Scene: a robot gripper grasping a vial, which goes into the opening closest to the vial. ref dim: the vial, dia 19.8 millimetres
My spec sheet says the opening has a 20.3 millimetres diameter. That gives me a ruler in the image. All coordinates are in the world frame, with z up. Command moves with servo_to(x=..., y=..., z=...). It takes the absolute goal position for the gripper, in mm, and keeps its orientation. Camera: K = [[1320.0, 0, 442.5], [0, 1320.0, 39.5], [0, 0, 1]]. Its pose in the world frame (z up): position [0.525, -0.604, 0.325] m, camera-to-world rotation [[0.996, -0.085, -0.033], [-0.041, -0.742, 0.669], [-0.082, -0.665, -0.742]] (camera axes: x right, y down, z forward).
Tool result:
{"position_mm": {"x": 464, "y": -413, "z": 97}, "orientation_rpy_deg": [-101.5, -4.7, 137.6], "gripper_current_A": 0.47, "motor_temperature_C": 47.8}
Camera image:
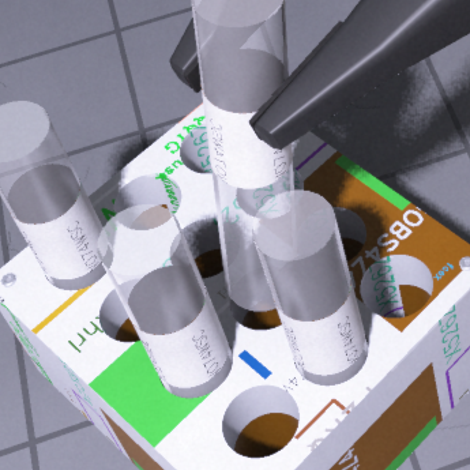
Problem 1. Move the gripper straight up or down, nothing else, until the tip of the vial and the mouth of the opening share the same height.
servo_to(x=464, y=-413, z=88)
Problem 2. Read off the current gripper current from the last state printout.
0.47 A
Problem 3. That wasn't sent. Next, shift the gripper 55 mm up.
servo_to(x=464, y=-413, z=152)
